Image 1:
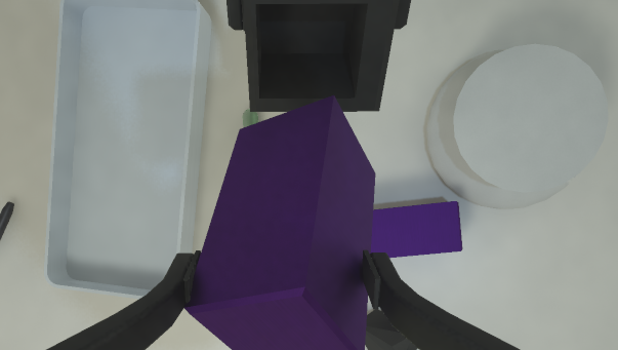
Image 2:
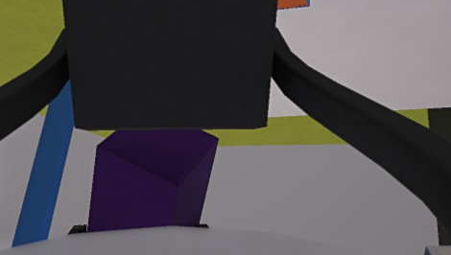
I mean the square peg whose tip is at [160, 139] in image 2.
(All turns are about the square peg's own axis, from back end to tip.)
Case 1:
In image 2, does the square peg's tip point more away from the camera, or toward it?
toward
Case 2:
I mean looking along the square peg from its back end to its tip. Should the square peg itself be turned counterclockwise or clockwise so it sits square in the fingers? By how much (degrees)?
29 degrees clockwise
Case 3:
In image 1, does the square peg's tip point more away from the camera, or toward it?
away
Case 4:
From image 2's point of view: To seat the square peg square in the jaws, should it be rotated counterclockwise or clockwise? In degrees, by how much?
29 degrees counterclockwise
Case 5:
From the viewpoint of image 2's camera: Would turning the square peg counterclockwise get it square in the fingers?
yes
